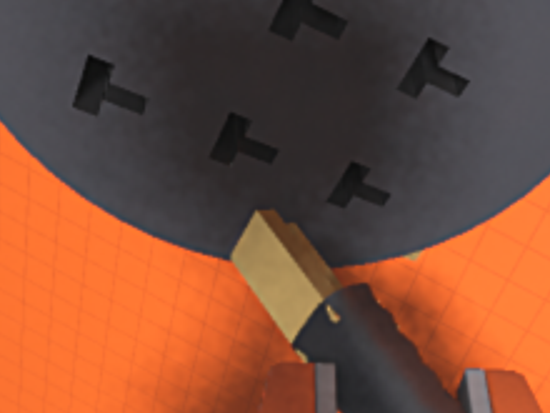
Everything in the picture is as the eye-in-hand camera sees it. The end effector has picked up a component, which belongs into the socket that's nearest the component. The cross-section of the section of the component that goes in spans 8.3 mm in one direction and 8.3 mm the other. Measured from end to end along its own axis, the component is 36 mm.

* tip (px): (266, 231)
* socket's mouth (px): (247, 146)
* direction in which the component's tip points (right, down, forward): [-0.58, -0.76, 0.30]
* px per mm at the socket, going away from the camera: 5.7
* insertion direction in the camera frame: [-0.11, -0.77, 0.63]
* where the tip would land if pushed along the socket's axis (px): (266, 135)
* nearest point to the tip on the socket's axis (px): (245, 242)
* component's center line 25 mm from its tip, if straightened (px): (267, 384)
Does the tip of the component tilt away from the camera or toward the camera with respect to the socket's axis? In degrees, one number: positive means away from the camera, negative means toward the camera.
-12
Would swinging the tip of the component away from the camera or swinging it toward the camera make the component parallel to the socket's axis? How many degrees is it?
away, 12 degrees
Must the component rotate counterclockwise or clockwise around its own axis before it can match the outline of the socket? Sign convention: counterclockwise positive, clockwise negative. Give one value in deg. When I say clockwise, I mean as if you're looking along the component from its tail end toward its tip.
3
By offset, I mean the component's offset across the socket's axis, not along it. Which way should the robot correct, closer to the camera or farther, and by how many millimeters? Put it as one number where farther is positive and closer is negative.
+2 mm
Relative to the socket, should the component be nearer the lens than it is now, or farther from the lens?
Farther
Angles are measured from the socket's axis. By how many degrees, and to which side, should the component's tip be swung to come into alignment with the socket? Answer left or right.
32 degrees, right
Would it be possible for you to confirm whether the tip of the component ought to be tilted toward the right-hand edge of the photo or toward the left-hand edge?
It ought to be tilted toward the right-hand edge.
